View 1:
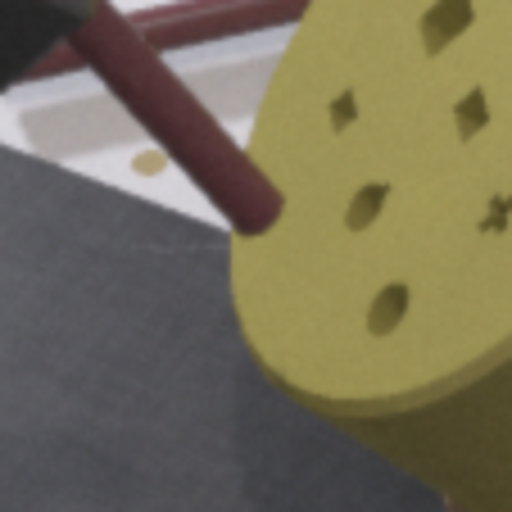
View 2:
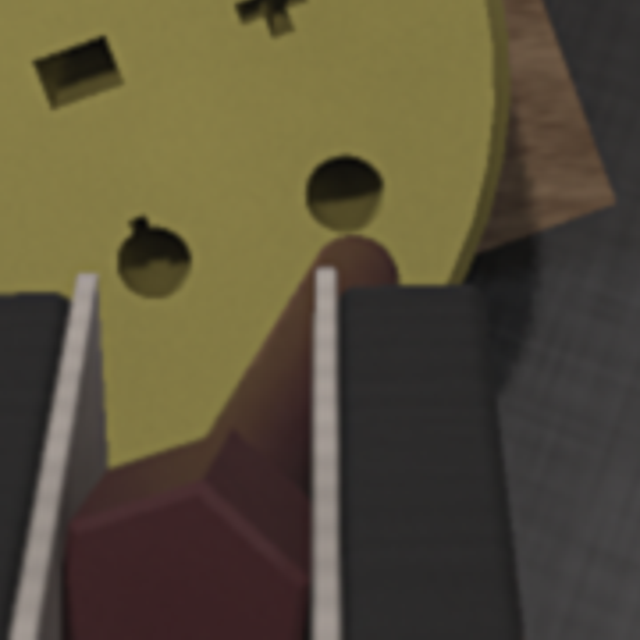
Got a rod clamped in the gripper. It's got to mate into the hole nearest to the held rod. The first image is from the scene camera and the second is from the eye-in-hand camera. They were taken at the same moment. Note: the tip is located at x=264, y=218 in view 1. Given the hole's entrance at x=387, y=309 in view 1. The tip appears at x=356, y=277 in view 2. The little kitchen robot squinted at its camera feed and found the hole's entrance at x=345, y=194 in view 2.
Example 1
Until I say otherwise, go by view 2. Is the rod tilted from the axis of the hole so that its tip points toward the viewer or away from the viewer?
away
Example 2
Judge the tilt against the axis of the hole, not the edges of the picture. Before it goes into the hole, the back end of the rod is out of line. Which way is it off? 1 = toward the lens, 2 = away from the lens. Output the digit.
1
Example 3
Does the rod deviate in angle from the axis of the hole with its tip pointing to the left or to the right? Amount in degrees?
right, 7.9°
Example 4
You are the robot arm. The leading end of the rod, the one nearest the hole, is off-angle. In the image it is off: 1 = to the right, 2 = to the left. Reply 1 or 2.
1
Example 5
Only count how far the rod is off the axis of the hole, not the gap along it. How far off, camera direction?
2.5 mm too close to the camera.
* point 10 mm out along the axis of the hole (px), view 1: x=333, y=273
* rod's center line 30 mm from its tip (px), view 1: x=125, y=62
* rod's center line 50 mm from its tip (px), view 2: x=244, y=491
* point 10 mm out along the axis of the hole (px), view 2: x=346, y=236
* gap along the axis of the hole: 24.7 mm
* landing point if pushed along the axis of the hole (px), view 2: x=353, y=168
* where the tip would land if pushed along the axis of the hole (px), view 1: x=401, y=308
